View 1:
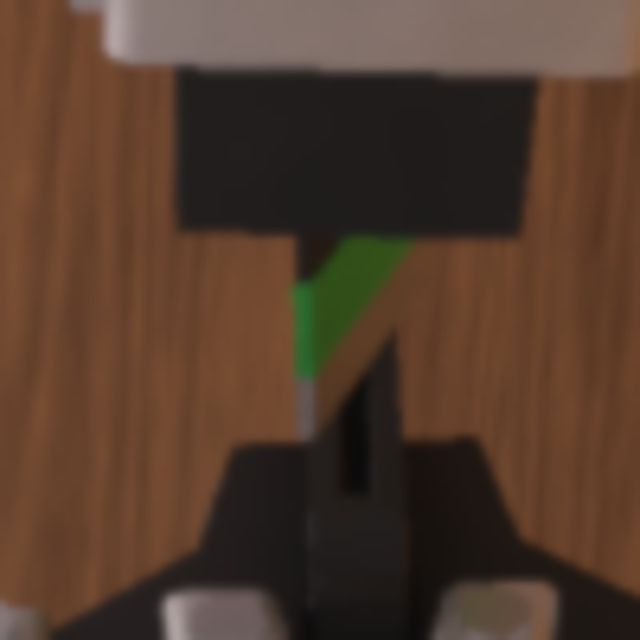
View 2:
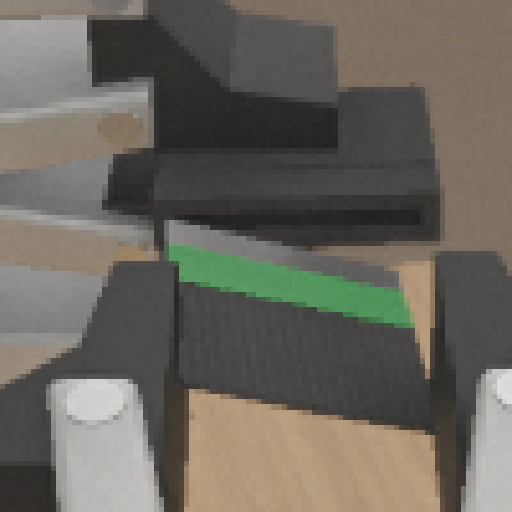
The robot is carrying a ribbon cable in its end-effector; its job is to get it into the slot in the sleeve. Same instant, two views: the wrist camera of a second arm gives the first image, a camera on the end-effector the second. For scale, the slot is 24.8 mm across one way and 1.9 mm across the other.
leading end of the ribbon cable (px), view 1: [371, 347]
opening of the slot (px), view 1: [353, 375]
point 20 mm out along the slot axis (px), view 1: [344, 99]
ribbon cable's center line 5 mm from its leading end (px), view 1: [369, 276]
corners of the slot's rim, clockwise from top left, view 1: [336, 275], [363, 274], [372, 491], [341, 492]
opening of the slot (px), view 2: [297, 221]
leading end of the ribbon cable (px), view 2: [282, 249]
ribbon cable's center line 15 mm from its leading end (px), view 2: [300, 339]
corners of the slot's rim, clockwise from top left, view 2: [172, 216], [422, 210], [421, 226], [173, 232]
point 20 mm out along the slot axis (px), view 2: [299, 341]
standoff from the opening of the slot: 3.1 mm
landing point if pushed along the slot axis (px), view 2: [282, 232]
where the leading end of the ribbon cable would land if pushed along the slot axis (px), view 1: [372, 387]

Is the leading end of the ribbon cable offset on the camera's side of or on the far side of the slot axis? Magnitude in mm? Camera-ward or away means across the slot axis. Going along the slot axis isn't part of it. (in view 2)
1.2 mm to the far side

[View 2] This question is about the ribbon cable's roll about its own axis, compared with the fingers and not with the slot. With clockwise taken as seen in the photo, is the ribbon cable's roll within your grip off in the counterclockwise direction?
No

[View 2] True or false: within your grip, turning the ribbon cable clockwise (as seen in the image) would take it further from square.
True

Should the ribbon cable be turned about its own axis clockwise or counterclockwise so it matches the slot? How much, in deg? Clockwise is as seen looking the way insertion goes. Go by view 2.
20° counterclockwise

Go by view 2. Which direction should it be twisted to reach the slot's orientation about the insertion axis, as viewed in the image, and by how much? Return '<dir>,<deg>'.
counterclockwise,20

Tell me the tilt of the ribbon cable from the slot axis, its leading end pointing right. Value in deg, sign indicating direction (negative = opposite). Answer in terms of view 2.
-6

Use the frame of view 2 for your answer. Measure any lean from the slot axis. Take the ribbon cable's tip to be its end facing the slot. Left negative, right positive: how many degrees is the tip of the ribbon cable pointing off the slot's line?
-6°
